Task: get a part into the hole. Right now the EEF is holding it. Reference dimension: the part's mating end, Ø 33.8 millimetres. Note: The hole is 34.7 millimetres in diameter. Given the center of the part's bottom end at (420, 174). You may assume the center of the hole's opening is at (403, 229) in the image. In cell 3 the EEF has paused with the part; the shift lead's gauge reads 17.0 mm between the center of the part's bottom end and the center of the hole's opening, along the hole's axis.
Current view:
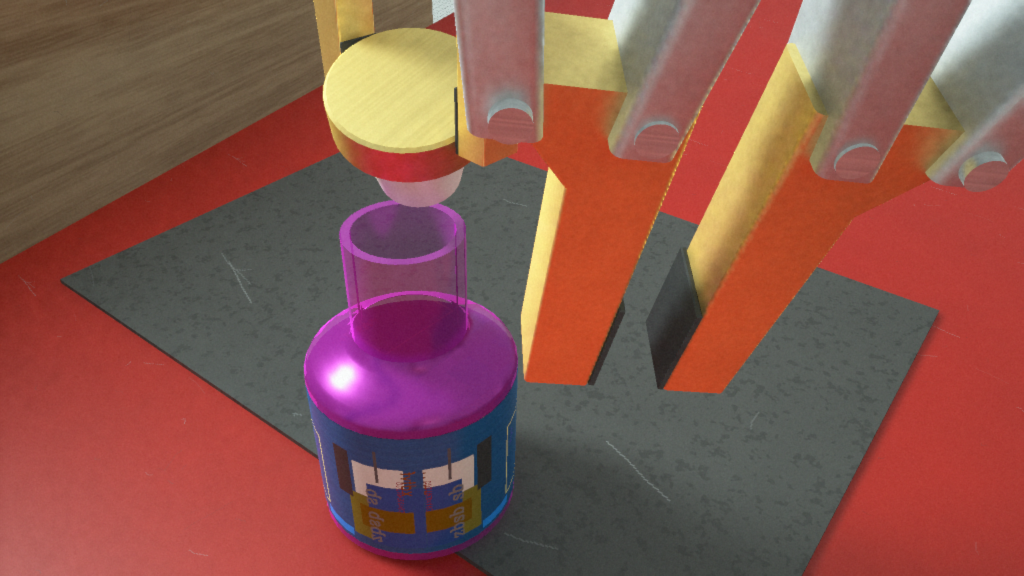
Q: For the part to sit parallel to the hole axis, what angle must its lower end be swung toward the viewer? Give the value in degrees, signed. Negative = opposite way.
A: 24
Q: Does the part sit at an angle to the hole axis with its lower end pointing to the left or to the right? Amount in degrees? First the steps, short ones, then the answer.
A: Lower end at (420, 174)
30 mm back along its center line: (411, 108)
If it were straight, that would be at (415, 83)
The difference has a component of 5.8 px to the left
At about 3.44 px/mm, that's 5.8 / 3.44 = 1.7 mm
Its upper end leans asin(1.7 / 30) = 3° that way, so its lower end points to the right
Answer: right, 3 degrees
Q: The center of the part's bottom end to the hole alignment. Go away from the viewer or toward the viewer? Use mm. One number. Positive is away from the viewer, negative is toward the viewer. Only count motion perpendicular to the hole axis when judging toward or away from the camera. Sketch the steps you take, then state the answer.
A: Lower end at (420, 174), hole at (403, 229)
Gap along the axis ≈ 17.0 mm
Pushed straight in, it lands at (422, 219)
Its miss has a component of 9.0 px away from the viewer
Scale that way ≈ 1.55 px/mm
Offset = 9.0 / 1.55 = 5.8 mm
Answer: -5.8
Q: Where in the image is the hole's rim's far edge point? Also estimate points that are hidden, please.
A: (402, 203)
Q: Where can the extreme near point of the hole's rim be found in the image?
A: (404, 258)
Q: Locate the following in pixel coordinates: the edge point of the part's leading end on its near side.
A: (423, 206)
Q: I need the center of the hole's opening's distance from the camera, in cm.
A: 26.0 cm
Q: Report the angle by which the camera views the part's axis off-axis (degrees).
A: 39 degrees
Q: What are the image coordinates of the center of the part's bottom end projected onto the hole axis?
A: (399, 183)
